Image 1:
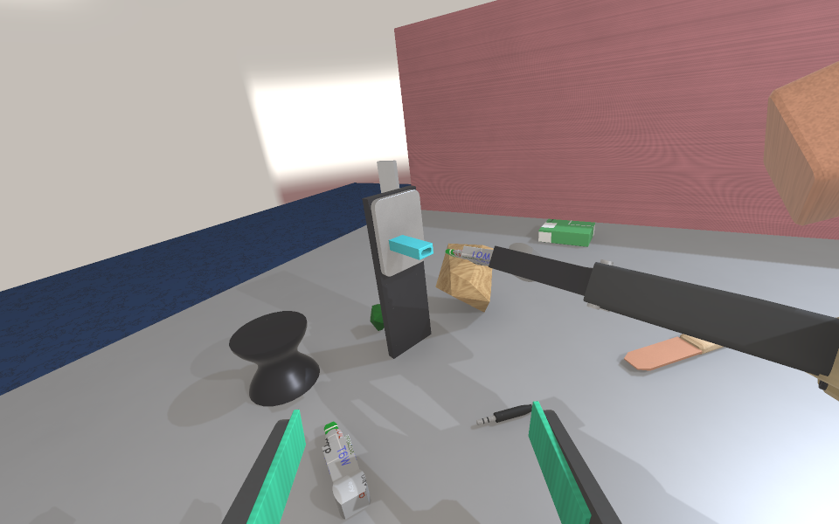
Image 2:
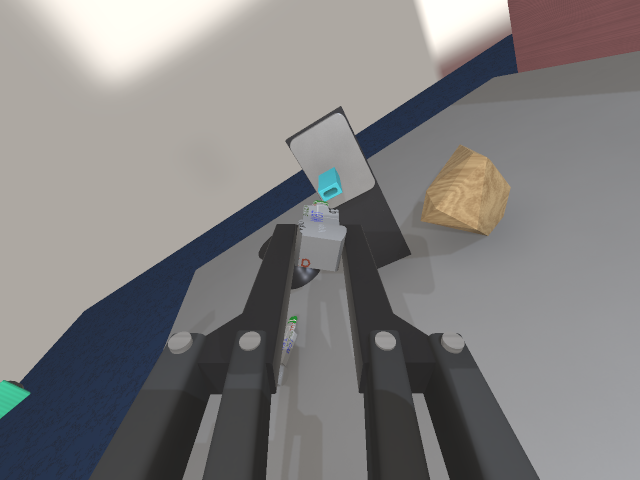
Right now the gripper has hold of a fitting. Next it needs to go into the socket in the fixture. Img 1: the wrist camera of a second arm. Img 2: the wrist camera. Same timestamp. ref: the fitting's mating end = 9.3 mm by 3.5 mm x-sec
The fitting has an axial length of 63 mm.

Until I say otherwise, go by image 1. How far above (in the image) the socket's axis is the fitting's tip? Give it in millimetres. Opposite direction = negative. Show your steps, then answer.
Tip at (448, 252), socket at (426, 251)
Gap along the axis ≈ 26.4 mm
Pushed straight in, it lands at (421, 244)
Its miss has a component of 5.3 px toward the top of the picture
Scale that way ≈ 1.36 px/mm
Offset = 5.3 / 1.36 = 3.9 mm
=> 3.9
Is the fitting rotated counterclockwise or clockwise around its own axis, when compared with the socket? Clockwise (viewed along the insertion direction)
Clockwise
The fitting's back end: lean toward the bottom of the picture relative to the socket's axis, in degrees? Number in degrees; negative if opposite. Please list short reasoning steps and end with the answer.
Tip at (448, 252)
30 mm back along its center line: (485, 257)
If it were straight, that would be at (484, 263)
The difference has a component of 5.5 px toward the top of the picture
At about 1.64 px/mm, that's 5.5 / 1.64 = 3.4 mm
Its back end leans asin(3.4 / 30) = 7° that way, so its tip points toward the bottom of the picture
=> -7
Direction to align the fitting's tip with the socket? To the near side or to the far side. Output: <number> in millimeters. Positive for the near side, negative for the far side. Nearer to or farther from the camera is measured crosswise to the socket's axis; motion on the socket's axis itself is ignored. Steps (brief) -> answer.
Image 1: tip at (448, 252), socket at (426, 251)
Image 2: tip at (320, 202), socket at (330, 192)
Let g be the gap along the axis, d the offset away from image 1's camera, and s the offset downward in image 1
s ≈ -3.9 mm
In image 1 it looks 14.4 mm out along the axis: 0.72 g + 0.69 d + 0.01 s = 14.4
In image 2 it looks -6.2 mm across the axis (right is positive): 0.99 d - 0.12 s = -6.2
Solving: g = 26.5 mm, d = -6.7 mm
=> -6.7
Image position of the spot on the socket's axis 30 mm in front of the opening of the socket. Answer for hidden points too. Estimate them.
(456, 261)
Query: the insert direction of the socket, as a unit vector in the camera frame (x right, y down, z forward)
[-0.69, -0.22, 0.69]
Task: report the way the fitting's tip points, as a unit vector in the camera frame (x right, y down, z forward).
[-0.70, -0.11, 0.70]
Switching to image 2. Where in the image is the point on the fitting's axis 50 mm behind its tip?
(319, 239)
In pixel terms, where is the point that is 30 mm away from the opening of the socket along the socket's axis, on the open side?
(332, 211)
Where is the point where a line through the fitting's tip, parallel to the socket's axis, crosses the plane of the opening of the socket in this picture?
(320, 186)
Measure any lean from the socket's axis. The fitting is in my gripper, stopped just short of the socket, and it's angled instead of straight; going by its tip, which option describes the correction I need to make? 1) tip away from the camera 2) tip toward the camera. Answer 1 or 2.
2
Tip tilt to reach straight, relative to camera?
6° toward the camera.
